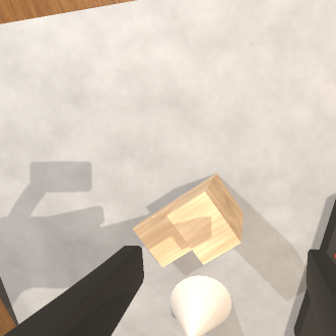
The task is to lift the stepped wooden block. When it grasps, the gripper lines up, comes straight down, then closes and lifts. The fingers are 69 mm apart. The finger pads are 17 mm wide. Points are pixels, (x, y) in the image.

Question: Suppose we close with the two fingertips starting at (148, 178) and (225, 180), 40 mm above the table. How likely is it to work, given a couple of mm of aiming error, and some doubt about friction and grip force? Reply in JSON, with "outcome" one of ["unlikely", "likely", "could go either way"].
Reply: {"outcome": "unlikely"}
